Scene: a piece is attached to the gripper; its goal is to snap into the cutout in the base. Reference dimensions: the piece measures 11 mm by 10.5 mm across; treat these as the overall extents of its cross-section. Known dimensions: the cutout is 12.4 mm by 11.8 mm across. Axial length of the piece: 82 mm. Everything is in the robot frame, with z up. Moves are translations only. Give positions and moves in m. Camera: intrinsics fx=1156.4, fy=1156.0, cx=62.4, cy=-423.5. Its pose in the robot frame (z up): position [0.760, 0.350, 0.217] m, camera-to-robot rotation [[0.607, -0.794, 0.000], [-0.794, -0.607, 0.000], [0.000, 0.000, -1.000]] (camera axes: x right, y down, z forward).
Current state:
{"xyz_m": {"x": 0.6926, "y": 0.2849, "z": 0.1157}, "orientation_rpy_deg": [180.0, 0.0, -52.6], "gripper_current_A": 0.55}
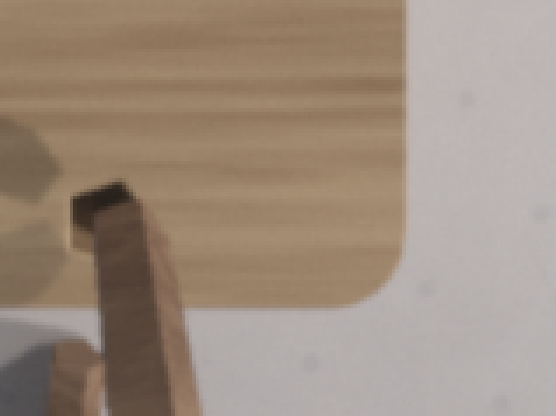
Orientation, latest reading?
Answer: [180.0, 0.0, -52.6]

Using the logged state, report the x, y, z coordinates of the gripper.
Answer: {"x": 0.6926, "y": 0.2849, "z": 0.1157}

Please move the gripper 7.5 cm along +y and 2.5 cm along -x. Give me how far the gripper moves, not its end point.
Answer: {"x": -0.0250, "y": 0.0750, "z": 0.0000}
